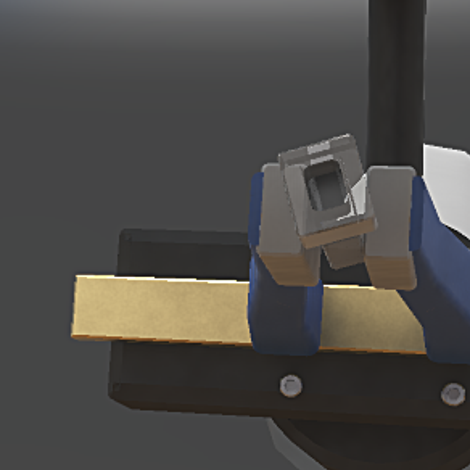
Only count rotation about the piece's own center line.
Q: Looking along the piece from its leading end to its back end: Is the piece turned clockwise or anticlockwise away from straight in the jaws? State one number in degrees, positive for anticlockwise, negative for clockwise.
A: 17

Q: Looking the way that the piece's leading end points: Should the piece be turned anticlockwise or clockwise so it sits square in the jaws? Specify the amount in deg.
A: Anticlockwise, 17 deg
